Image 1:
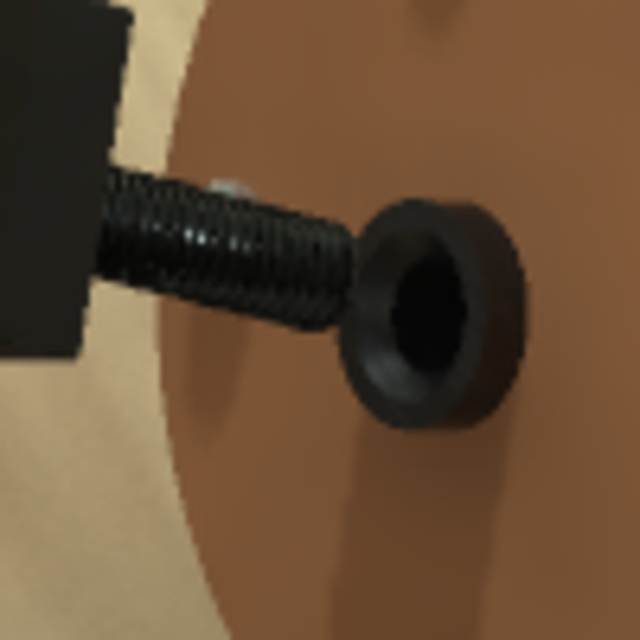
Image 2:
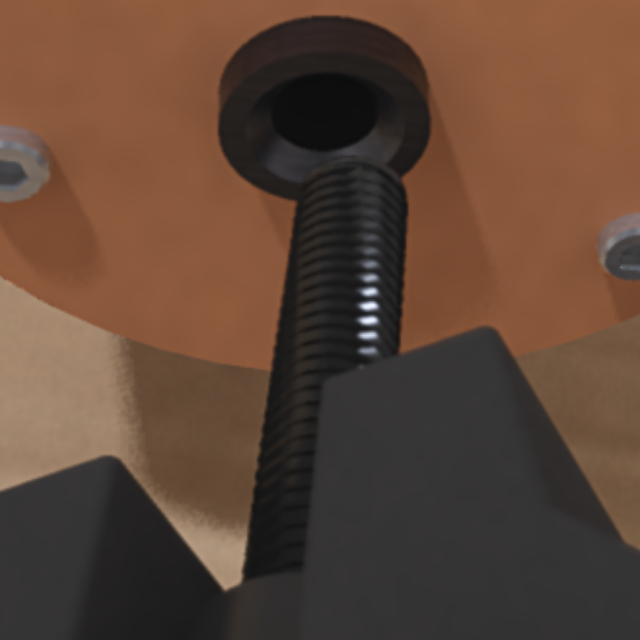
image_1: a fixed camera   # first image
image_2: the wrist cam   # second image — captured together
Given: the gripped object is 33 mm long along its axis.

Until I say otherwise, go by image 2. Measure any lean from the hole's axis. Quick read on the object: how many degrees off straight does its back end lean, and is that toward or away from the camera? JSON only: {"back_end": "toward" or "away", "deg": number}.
{"back_end": "toward", "deg": 8}
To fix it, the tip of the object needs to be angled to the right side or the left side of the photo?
It needs to be angled to the left side.
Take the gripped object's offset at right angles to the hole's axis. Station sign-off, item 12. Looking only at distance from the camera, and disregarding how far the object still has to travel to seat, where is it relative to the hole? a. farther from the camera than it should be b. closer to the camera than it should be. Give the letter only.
b
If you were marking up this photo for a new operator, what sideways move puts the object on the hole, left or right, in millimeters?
Left, 1.4 mm
